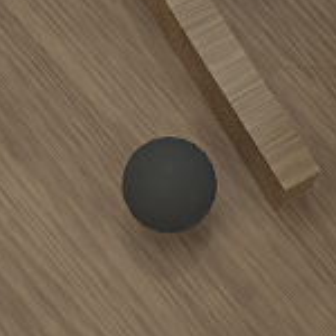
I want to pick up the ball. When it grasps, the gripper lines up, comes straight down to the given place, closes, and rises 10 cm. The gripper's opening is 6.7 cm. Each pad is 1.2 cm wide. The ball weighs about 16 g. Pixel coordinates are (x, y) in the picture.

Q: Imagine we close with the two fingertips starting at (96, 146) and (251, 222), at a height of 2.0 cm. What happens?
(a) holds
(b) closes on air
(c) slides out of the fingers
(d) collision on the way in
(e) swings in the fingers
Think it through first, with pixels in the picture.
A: Way in: clear.
The fingers overlap it by 1.7 cm from their tips.
Width at the pads: 3.5 cm
Once gripped, the pads press on it about 10° from head-on.
Weight: about 16 g
Center of mass: (169, 185), 0.1 cm horizontally from the middle of where it's gripped
The pads can hold that.
Answer: a
